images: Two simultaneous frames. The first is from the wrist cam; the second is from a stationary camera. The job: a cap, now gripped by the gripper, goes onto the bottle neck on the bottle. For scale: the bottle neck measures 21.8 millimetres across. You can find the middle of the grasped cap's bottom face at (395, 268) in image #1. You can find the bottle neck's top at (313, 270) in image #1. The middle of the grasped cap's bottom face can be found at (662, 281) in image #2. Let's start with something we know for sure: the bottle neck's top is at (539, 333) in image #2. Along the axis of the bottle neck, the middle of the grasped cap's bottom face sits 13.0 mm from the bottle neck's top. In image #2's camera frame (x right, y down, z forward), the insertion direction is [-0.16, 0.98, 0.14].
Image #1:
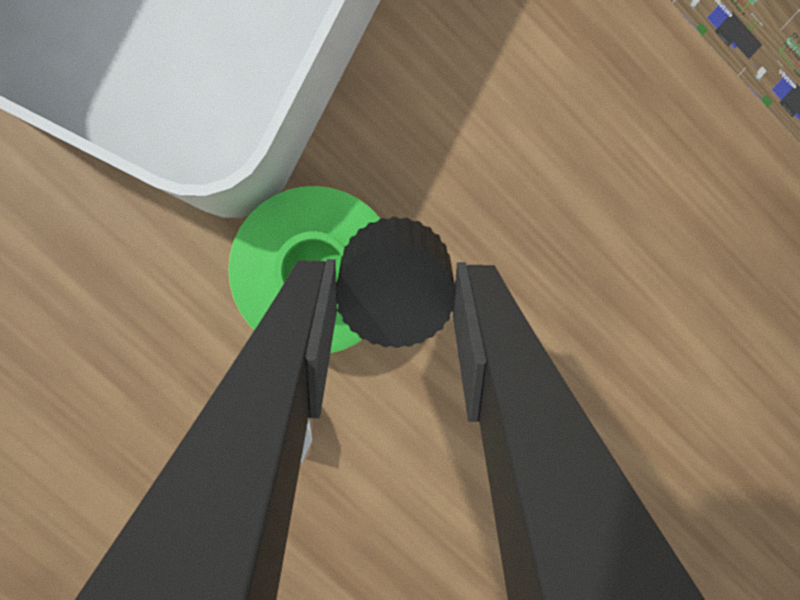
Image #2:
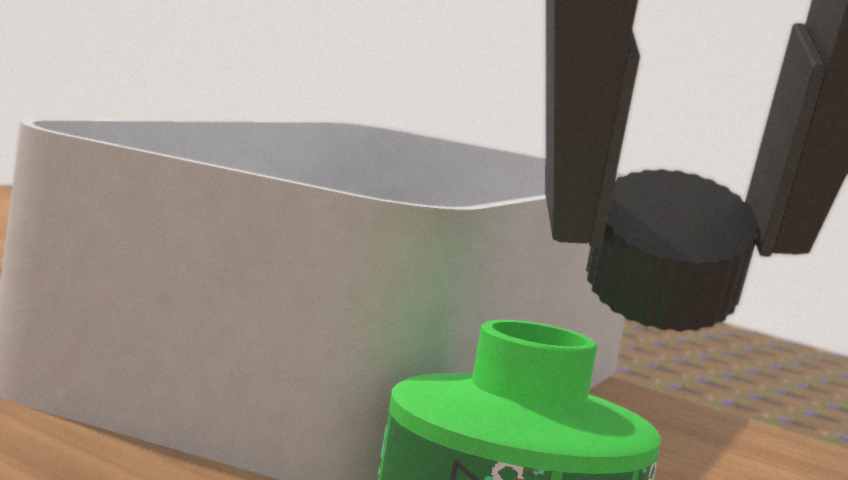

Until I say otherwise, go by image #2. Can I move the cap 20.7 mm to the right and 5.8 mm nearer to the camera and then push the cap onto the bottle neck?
No. That move goes the wrong way. Tilt the cap's rear end 28.9° further from the camera, pivoting on its leading end. Move the cap 20.7 mm to the left and 5.8 mm nearer to the camera. Then slide it straight on.
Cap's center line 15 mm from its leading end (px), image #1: (395, 297)
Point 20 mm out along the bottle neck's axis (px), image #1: (311, 270)
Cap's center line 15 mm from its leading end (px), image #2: (678, 216)
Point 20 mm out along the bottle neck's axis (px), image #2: (558, 228)
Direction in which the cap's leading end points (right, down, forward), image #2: [-0.09, 0.80, 0.60]
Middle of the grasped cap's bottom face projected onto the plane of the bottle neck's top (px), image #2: (650, 348)
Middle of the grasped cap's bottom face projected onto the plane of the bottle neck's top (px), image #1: (390, 268)
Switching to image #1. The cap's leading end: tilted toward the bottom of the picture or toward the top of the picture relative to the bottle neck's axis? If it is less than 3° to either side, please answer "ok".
Up
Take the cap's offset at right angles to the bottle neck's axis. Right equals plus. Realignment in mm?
-21.5 mm
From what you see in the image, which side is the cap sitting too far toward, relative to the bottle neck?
The right
